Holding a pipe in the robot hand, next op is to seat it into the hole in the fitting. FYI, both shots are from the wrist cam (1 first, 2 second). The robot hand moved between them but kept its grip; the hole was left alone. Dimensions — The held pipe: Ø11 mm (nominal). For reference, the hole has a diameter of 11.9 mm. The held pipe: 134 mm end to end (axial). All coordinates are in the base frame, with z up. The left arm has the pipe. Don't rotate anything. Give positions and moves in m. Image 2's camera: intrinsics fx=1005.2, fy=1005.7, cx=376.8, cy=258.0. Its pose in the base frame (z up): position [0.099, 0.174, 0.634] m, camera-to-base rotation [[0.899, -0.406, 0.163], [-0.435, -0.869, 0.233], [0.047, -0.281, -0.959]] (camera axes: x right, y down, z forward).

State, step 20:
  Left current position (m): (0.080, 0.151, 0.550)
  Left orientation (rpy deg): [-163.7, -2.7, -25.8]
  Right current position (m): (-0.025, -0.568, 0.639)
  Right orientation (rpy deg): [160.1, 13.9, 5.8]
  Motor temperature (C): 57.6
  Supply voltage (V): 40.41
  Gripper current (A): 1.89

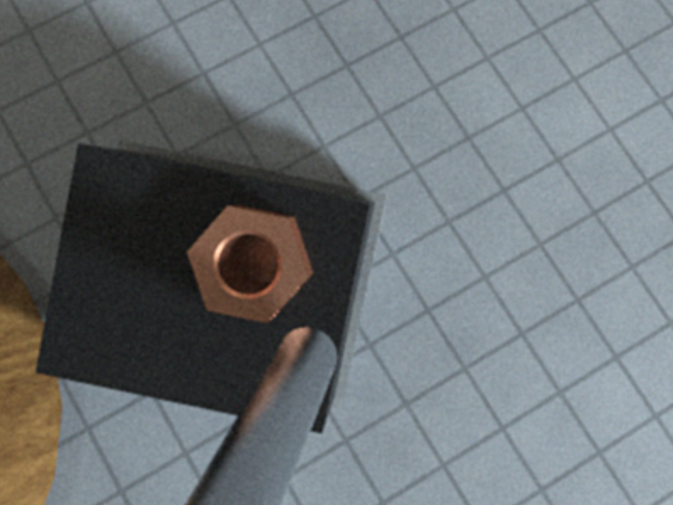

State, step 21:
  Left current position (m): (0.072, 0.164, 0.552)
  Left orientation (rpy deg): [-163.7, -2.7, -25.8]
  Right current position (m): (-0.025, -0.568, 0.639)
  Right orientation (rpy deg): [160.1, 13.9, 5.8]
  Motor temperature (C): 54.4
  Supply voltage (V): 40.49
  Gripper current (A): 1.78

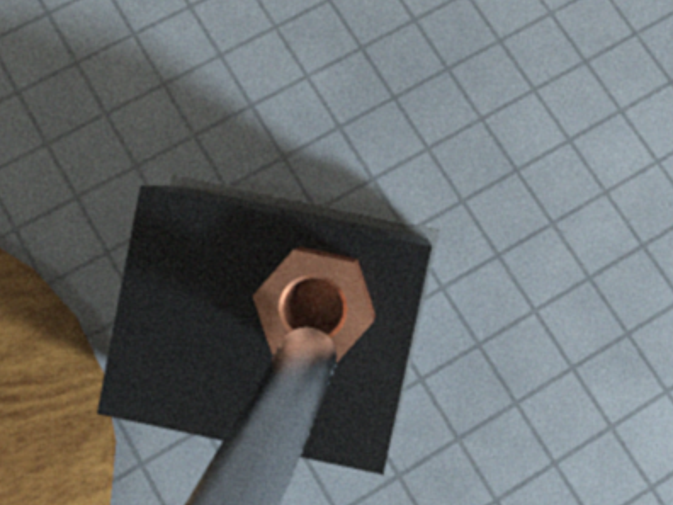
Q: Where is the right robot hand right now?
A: (-0.025, -0.568, 0.639)
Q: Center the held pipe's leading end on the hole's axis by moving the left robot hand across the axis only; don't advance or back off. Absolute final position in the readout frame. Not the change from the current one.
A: (0.075, 0.171, 0.555)
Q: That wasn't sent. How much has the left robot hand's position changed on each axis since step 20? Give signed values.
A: (-0.008, 0.013, 0.002)
